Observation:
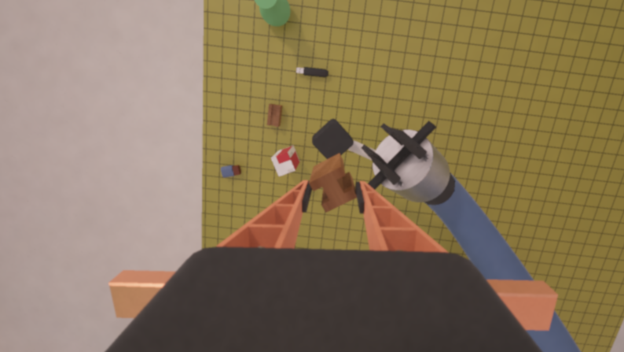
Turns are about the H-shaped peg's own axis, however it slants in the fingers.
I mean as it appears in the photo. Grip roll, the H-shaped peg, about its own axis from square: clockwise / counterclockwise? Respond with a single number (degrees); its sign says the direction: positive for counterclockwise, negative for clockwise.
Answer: 28
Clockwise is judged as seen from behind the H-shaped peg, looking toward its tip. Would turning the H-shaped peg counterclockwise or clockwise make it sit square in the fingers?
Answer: clockwise
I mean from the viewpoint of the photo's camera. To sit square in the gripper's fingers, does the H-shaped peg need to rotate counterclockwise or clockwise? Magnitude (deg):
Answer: clockwise, 28 degrees
